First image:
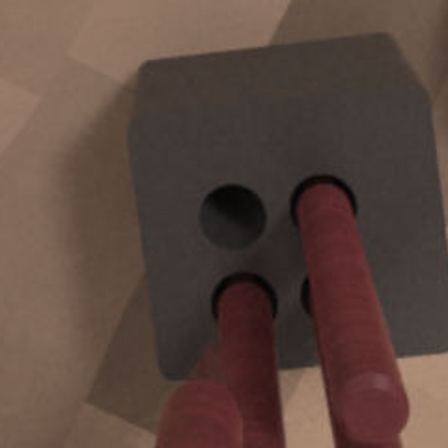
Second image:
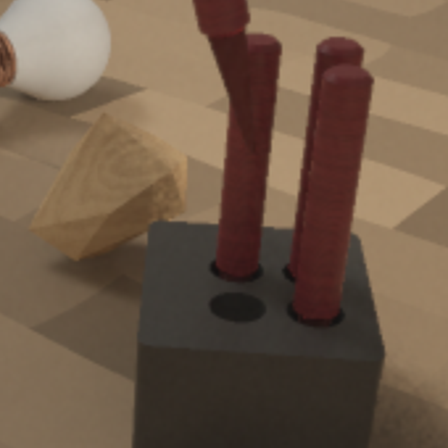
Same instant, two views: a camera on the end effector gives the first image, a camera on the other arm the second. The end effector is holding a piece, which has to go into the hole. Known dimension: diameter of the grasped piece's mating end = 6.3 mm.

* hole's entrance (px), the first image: (232, 217)
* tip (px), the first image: (211, 349)
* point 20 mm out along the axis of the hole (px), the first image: (236, 291)
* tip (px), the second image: (251, 151)
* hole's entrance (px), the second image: (237, 307)
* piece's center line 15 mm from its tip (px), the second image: (233, 66)
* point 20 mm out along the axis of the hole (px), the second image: (247, 208)
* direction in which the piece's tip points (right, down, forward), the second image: [0.26, 0.84, 0.48]
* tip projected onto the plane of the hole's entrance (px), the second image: (235, 317)
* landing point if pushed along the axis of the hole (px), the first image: (210, 216)
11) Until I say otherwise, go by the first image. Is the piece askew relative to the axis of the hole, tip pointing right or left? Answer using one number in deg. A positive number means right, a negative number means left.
2
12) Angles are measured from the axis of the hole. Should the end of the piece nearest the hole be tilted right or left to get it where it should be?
left
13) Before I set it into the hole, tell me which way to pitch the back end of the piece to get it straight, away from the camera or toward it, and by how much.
Away from the camera by 16°
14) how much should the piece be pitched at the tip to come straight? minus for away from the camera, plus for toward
+16°
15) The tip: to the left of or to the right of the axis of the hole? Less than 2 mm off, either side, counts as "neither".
left
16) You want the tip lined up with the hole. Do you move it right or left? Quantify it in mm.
3 mm right
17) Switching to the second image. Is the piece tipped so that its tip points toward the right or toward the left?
Its tip points toward the right.
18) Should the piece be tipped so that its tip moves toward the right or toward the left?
Its tip should move toward the left.
